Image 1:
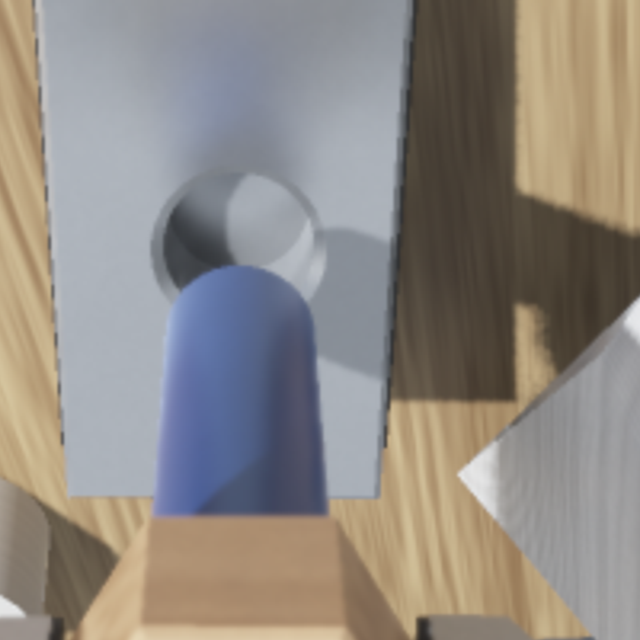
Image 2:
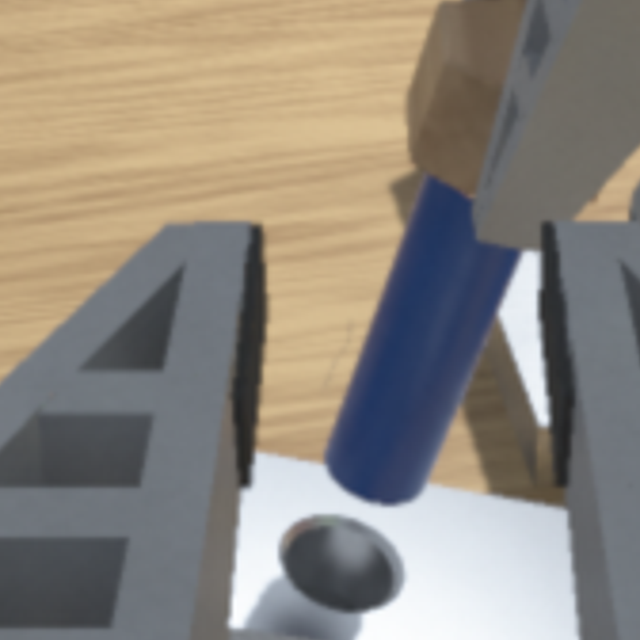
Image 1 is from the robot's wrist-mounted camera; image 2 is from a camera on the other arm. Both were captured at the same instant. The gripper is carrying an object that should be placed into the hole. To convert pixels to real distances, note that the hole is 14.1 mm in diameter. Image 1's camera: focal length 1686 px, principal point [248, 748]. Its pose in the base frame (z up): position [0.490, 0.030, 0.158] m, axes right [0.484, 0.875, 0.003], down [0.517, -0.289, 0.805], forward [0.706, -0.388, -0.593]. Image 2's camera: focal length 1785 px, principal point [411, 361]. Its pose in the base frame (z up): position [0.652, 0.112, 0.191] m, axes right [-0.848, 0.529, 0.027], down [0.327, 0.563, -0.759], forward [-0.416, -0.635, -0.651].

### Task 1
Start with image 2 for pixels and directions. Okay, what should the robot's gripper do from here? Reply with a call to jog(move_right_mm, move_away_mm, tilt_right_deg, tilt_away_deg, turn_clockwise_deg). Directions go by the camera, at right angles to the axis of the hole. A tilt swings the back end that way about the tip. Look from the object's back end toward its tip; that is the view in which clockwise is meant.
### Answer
jog(0.5, 0.3, 0, 0, 0)
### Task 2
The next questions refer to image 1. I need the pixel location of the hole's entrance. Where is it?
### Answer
[238, 252]
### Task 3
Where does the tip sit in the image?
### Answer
[240, 333]
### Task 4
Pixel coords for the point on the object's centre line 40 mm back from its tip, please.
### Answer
[241, 592]
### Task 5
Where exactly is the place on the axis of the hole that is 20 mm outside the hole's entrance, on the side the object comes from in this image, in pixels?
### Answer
[238, 347]
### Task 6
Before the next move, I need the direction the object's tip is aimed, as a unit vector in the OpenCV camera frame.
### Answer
[-0.01, -0.62, 0.78]
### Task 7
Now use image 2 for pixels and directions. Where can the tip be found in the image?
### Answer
[374, 470]
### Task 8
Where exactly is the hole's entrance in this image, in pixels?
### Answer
[342, 562]
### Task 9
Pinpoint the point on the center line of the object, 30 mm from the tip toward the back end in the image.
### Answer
[450, 275]
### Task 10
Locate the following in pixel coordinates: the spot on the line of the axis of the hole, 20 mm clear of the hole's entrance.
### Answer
[387, 448]
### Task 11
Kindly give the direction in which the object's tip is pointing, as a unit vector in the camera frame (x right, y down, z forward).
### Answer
[-0.28, 0.73, 0.62]
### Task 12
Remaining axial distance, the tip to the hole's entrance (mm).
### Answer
16 mm
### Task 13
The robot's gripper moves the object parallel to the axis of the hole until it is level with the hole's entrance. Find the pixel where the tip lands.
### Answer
[337, 562]
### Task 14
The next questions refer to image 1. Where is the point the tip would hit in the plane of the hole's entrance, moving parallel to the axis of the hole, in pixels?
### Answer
[240, 258]
